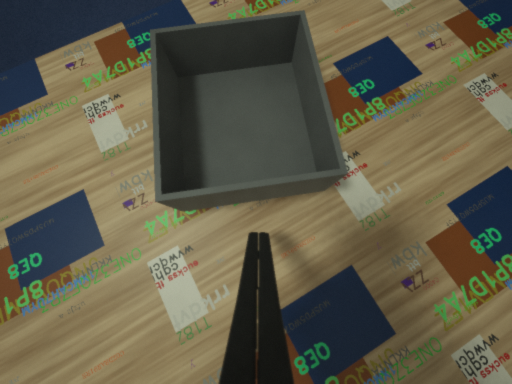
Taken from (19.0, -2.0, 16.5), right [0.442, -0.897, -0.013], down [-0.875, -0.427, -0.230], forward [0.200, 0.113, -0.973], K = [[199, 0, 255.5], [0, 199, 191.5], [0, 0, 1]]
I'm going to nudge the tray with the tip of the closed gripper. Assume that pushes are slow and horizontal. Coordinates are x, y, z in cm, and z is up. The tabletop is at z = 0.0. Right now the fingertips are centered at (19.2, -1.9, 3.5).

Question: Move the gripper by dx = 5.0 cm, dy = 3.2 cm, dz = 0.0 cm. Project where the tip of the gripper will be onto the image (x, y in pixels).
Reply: (248, 150)

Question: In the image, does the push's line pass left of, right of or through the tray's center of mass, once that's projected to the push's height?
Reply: Through it

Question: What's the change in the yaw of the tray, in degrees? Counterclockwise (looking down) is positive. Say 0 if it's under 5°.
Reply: 0

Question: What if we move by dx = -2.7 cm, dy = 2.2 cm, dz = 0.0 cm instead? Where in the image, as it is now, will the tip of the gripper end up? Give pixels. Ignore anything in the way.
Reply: (208, 259)

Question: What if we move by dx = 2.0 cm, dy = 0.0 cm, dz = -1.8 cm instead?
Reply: (270, 211)

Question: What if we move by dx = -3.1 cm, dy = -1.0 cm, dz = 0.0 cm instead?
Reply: (250, 290)

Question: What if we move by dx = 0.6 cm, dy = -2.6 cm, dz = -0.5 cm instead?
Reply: (298, 245)

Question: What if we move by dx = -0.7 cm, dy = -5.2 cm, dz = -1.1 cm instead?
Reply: (325, 281)

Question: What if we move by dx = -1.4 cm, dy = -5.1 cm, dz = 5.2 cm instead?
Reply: (375, 338)

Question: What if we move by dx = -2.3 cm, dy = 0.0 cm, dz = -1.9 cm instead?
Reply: (244, 265)

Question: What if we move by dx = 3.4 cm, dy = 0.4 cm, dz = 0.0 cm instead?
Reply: (276, 187)
